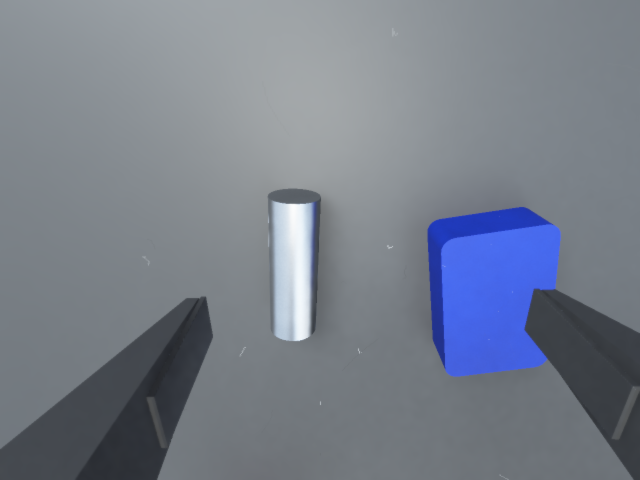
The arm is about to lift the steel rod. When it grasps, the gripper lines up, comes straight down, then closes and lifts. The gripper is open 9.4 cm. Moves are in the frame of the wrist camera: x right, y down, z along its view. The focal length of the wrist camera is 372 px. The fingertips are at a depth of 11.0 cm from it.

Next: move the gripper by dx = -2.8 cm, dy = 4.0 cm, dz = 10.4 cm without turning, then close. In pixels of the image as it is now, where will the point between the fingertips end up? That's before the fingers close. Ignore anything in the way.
[296, 346]

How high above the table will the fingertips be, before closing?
1.7 cm

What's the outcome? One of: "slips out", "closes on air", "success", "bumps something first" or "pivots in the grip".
closes on air
